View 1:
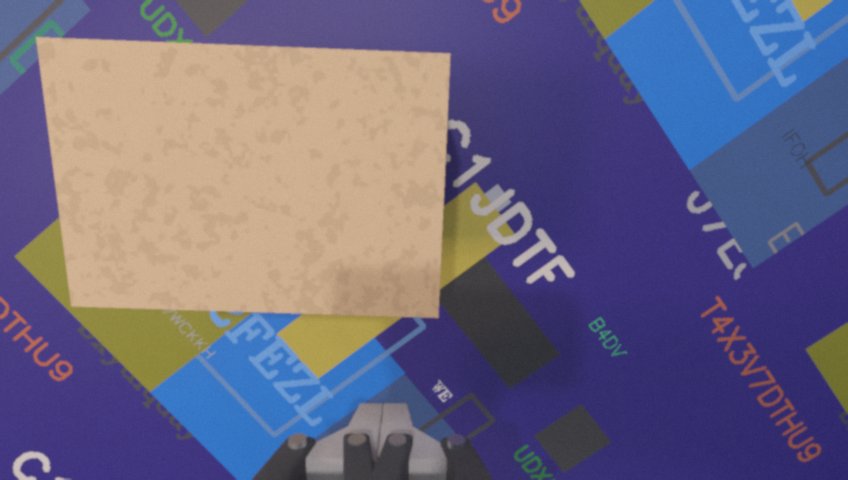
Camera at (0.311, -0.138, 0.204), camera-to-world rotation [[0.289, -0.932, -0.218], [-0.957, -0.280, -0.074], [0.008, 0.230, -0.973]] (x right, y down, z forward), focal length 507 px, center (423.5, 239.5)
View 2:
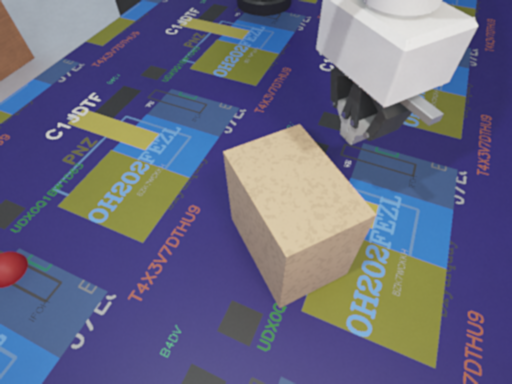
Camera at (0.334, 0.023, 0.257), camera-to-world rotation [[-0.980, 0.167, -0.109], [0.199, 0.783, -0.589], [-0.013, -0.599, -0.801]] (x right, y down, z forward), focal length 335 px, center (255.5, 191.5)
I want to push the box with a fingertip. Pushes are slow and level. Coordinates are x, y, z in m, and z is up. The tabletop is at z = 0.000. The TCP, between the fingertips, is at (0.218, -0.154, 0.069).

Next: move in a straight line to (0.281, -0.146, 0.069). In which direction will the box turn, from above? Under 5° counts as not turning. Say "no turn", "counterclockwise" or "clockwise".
counterclockwise

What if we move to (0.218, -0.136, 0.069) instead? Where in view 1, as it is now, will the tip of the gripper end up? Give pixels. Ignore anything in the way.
(323, 422)

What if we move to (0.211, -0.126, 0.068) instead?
(288, 434)

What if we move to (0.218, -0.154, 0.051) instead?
(387, 406)

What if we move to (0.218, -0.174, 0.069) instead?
(445, 454)

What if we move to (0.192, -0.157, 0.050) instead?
(373, 471)
